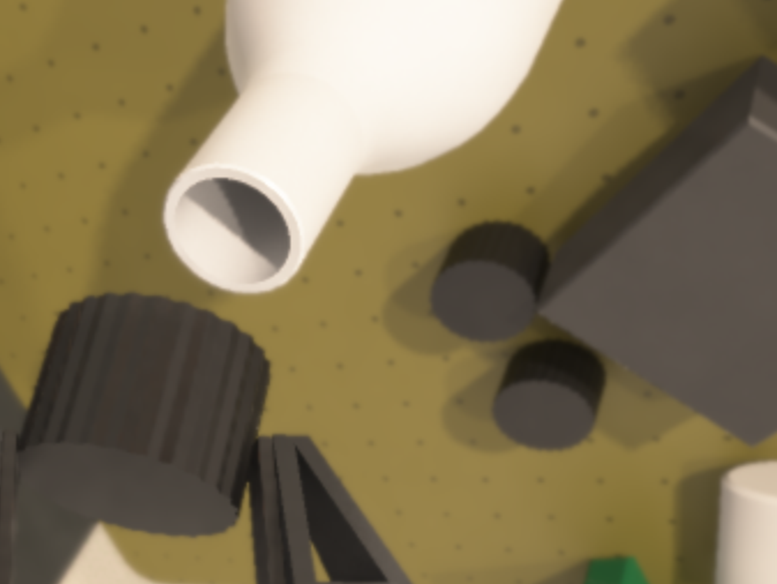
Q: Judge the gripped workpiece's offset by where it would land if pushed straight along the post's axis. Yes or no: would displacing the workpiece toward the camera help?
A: Yes

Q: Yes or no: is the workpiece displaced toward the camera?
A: No

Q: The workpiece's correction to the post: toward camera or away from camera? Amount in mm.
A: Toward camera, 3.7 mm.

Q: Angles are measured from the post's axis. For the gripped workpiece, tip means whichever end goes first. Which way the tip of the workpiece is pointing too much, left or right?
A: It points too much to the left.

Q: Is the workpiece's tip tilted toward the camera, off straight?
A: Yes.

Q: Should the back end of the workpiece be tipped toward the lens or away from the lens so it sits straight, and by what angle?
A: Toward the lens, 12°
